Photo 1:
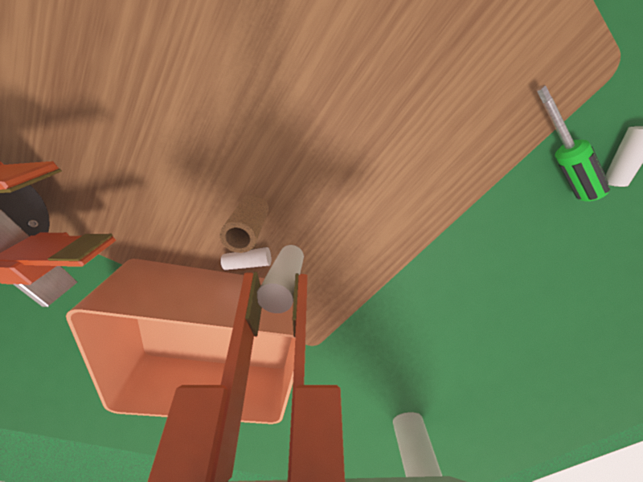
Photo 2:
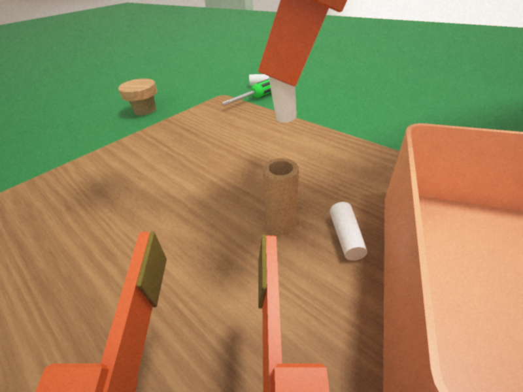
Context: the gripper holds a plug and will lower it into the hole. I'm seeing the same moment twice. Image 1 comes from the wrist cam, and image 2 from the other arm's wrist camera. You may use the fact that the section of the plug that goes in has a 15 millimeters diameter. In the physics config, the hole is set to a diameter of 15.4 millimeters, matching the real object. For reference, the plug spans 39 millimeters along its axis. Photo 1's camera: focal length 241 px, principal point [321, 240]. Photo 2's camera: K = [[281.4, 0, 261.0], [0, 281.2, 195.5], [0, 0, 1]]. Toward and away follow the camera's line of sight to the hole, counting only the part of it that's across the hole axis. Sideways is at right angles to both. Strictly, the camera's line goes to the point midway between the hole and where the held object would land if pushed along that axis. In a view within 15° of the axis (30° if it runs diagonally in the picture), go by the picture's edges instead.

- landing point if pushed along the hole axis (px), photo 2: [286, 139]
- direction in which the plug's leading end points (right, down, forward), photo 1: [0.08, -0.41, 0.91]
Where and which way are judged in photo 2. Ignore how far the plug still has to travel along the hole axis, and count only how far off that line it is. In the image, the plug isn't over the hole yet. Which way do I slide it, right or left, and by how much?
Left, 3.8 mm
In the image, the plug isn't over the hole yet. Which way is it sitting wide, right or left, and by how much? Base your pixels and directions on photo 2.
Right, 3.8 mm
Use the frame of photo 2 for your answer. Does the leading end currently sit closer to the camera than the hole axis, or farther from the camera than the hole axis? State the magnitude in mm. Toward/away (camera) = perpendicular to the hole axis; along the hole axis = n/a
34.8 mm farther
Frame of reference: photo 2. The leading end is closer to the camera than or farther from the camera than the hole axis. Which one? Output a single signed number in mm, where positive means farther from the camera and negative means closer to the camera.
34.8
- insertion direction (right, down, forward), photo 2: [0.06, 0.75, 0.66]
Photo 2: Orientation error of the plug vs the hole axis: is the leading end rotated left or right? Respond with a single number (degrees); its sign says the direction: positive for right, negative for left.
6
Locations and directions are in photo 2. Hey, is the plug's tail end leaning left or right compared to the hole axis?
left
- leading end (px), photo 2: [286, 116]
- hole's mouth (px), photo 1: [237, 238]
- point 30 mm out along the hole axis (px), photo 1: [222, 266]
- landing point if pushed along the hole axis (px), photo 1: [293, 240]
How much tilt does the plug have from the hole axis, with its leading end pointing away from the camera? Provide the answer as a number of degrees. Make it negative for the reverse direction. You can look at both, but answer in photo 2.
6
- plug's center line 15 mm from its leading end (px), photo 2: [283, 96]
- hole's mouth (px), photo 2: [280, 167]
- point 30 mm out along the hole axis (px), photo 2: [280, 123]
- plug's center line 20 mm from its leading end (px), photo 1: [284, 274]
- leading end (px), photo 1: [291, 255]
